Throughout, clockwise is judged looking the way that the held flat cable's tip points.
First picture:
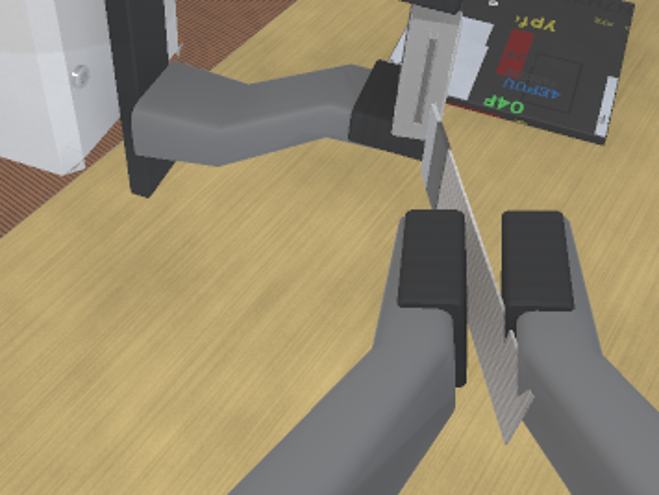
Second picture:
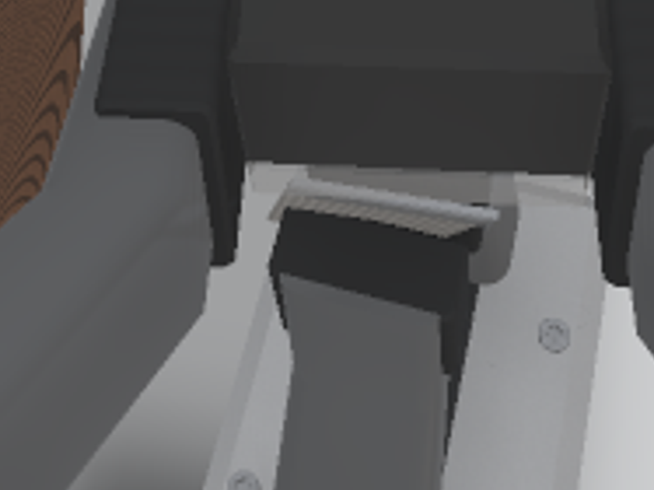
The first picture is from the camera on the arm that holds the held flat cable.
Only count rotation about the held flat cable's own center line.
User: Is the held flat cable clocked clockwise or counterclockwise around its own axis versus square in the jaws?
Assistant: Clockwise
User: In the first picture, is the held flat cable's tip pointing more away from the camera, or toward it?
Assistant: Away
